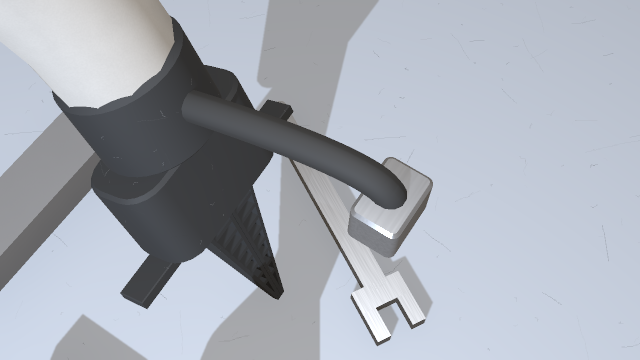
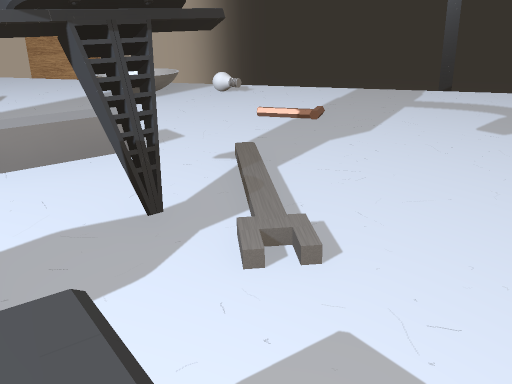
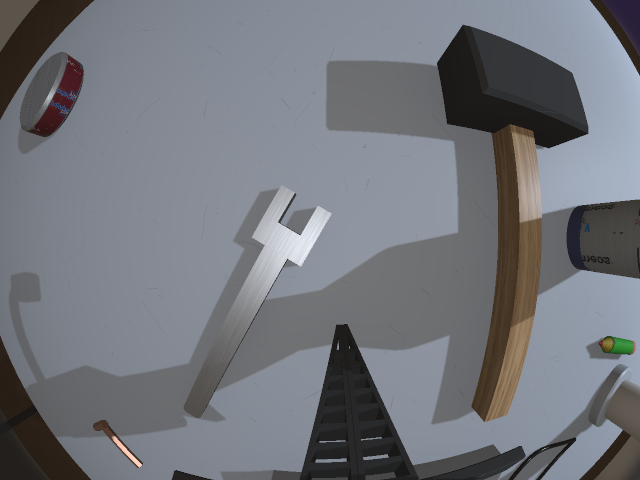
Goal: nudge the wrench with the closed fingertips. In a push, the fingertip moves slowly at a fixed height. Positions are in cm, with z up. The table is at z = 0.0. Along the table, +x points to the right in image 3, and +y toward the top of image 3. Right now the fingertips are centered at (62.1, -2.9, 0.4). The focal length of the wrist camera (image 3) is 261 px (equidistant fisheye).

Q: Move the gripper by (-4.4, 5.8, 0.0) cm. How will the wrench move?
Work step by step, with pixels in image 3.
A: The push goes from (341, 327) to (262, 223).
In image 3, it goes mostly up.
The center of mass is at (241, 316).
The push's line passes right of the center of mass.
Pushing up, right of the center of mass, turns it counterclockwise.
Answer: It slides, and turns counterclockwise by about 20° (seen from above).

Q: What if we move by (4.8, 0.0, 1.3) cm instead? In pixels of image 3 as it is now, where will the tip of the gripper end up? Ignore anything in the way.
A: (429, 330)
